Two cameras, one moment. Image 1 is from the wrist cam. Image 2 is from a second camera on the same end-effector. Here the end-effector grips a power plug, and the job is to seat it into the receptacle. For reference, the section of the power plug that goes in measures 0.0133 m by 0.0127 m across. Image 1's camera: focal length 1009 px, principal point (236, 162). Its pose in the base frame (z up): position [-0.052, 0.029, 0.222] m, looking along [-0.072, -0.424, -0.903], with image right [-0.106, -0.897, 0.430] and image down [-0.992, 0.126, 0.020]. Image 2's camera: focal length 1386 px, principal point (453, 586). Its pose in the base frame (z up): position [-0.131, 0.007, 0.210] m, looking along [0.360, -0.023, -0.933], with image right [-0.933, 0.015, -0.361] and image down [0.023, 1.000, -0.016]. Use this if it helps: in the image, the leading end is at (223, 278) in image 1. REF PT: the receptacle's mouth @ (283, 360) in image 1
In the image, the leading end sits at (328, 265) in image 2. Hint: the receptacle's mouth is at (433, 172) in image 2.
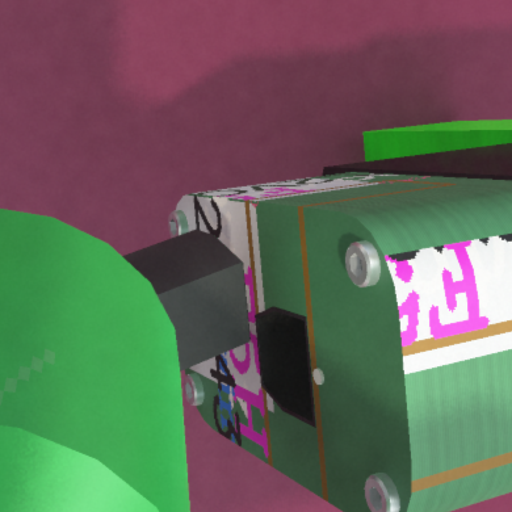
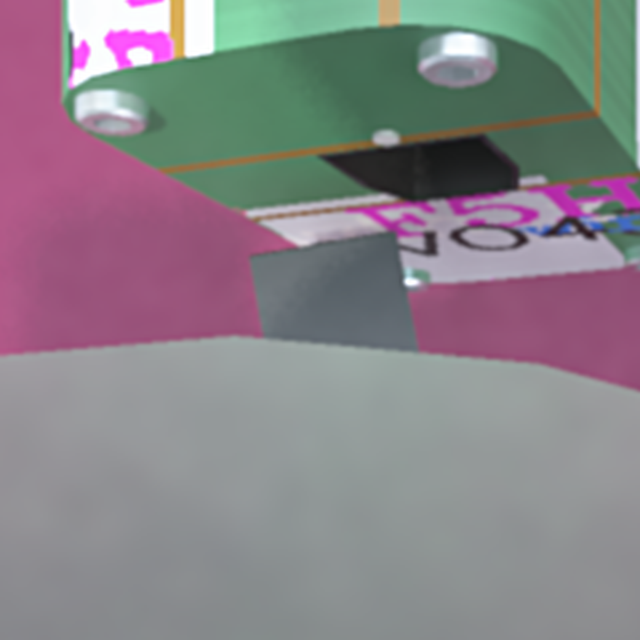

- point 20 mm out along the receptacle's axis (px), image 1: (143, 391)
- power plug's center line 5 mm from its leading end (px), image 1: (190, 290)
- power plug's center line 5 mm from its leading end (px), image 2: (338, 319)
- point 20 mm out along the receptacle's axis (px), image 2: (433, 410)
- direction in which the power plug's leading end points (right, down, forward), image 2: [-0.18, -0.98, 0.07]
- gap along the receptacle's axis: 5.9 mm
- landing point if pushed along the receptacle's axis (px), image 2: (328, 200)
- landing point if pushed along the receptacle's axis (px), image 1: (262, 271)
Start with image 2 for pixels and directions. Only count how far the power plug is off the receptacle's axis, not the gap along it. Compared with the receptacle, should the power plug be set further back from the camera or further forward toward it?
Further forward
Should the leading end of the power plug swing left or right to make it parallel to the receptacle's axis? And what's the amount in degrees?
right, 10.3°
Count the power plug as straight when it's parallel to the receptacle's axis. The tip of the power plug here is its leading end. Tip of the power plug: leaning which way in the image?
Left
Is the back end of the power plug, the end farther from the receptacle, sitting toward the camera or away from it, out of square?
Toward the camera
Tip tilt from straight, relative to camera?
3.9° away from the camera.
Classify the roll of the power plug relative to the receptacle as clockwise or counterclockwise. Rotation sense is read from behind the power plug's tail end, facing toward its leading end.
clockwise
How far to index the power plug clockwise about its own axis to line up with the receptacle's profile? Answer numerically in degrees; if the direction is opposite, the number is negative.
-22.2
